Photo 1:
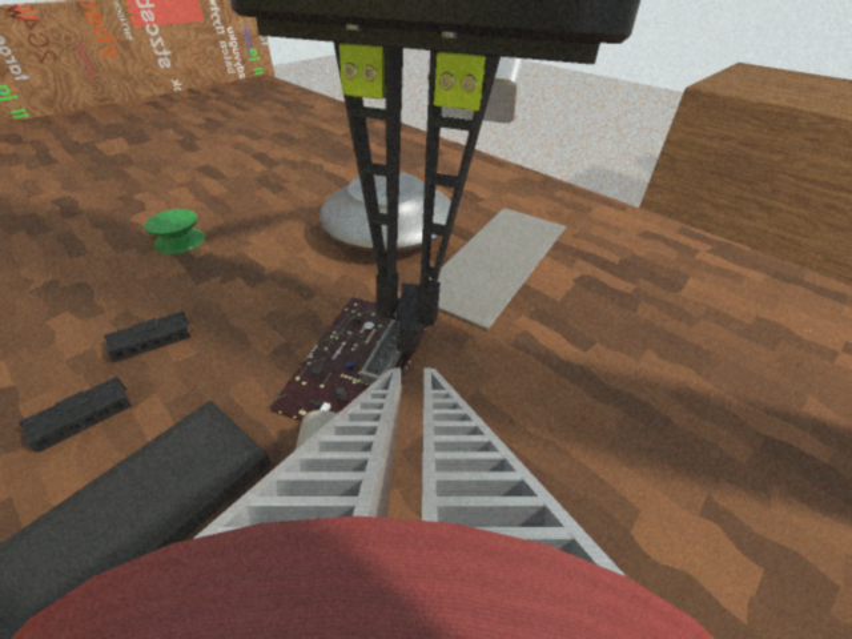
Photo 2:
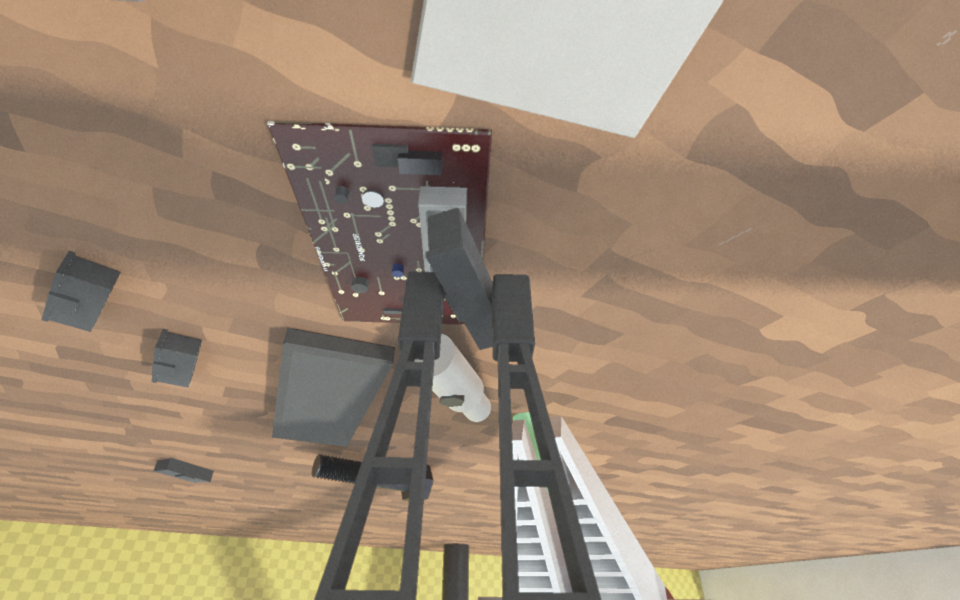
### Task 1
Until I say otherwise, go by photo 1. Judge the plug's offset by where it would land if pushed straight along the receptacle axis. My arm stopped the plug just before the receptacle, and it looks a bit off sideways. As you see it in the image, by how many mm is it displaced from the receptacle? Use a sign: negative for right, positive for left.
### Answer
-10 mm
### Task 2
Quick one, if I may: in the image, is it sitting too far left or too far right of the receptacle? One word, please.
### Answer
right
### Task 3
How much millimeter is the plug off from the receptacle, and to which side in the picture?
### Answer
10 mm to the right
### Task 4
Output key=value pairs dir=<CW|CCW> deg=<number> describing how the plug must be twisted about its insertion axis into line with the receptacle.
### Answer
dir=CW deg=20
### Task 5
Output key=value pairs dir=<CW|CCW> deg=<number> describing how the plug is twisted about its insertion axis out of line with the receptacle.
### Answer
dir=CCW deg=20
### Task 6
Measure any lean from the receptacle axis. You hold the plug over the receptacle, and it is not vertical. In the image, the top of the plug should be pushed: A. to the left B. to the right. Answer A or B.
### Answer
A
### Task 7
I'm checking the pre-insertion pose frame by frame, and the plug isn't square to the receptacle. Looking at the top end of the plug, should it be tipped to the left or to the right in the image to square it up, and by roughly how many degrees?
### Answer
To the left, about 8°
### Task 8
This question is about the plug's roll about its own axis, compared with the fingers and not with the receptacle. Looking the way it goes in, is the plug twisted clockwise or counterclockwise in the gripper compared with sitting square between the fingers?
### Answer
It's twisted counterclockwise in the gripper.
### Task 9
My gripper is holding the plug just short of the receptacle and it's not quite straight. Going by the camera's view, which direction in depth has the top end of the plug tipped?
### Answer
Away from the camera
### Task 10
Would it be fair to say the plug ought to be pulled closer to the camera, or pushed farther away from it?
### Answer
pulled
